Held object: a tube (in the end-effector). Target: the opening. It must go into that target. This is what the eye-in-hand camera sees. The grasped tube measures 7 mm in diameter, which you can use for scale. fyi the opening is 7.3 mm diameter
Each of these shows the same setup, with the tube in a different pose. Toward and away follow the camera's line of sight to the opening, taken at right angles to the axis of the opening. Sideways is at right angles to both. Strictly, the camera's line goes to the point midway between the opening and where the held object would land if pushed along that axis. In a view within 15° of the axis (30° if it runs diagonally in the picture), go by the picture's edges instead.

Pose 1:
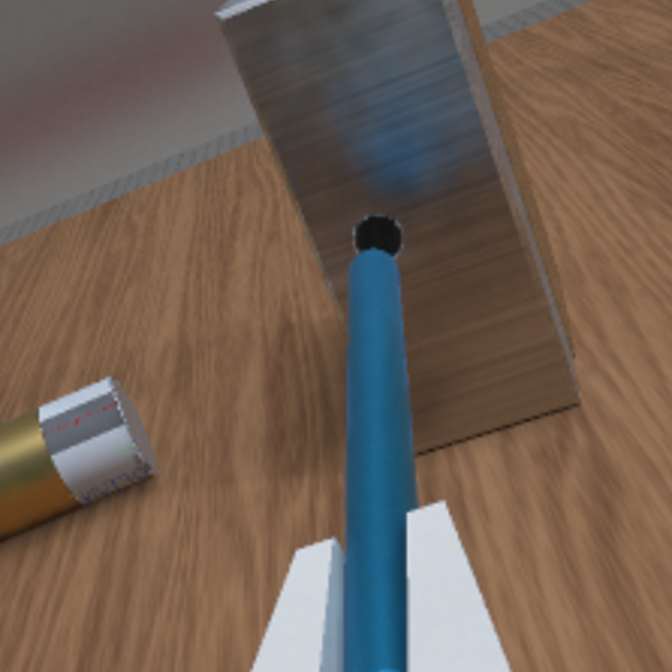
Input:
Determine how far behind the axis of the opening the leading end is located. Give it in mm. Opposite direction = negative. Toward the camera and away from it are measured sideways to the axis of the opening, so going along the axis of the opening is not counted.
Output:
-2
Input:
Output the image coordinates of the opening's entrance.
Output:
(378, 239)

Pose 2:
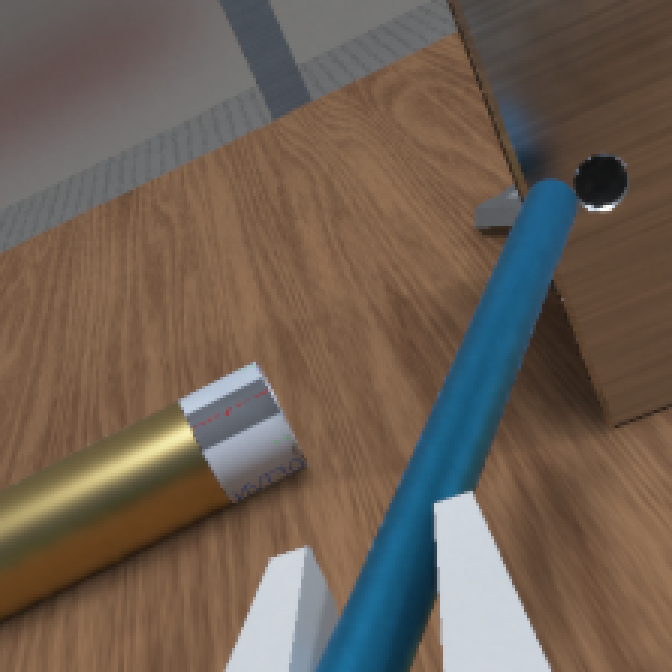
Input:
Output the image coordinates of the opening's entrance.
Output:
(600, 182)

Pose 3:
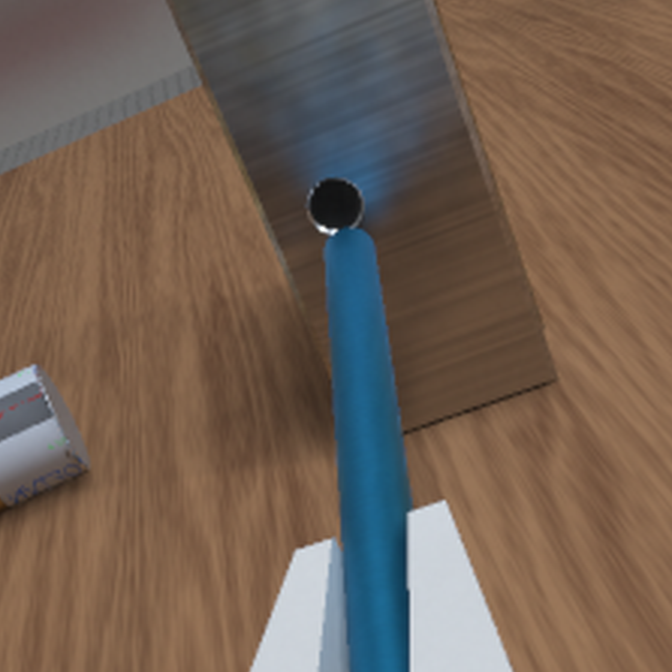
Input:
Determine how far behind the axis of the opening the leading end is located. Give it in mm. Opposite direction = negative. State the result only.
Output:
5
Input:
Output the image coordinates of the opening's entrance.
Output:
(335, 205)

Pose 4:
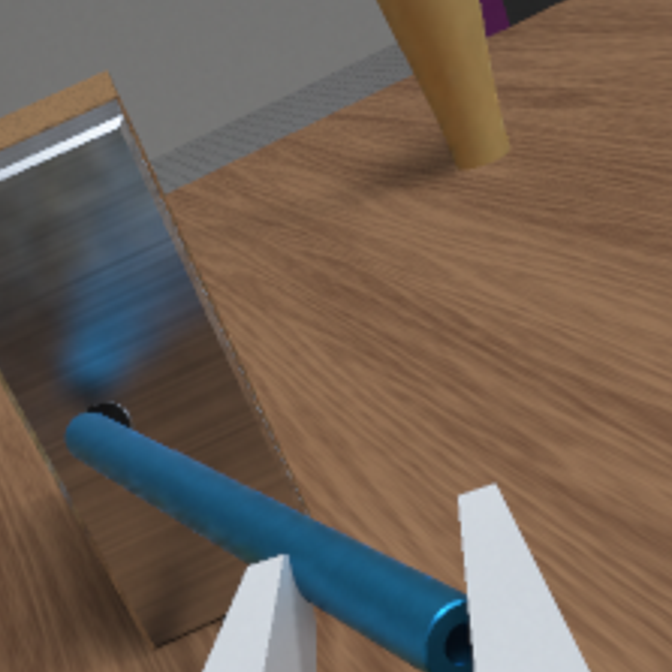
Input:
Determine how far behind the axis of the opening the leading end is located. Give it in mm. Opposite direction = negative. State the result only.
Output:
-2
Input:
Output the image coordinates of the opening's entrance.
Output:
(106, 427)

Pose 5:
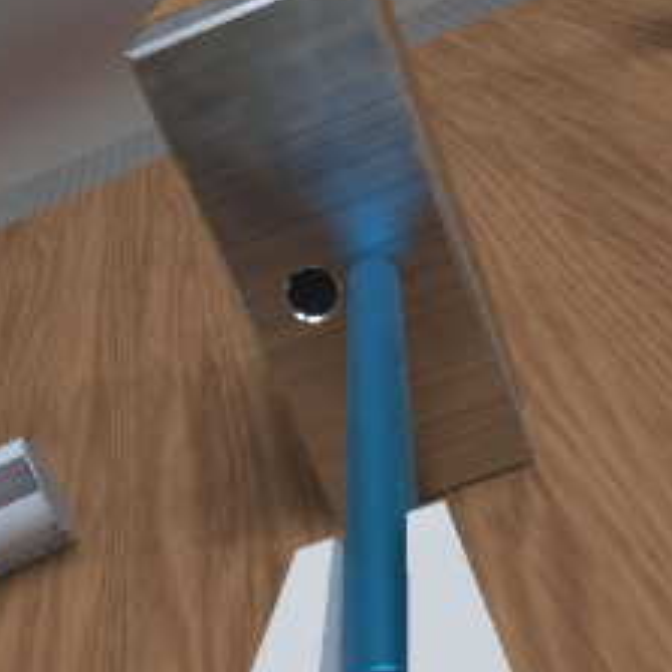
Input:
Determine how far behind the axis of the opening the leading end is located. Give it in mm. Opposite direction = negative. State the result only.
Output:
-3
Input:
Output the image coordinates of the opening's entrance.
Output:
(312, 293)
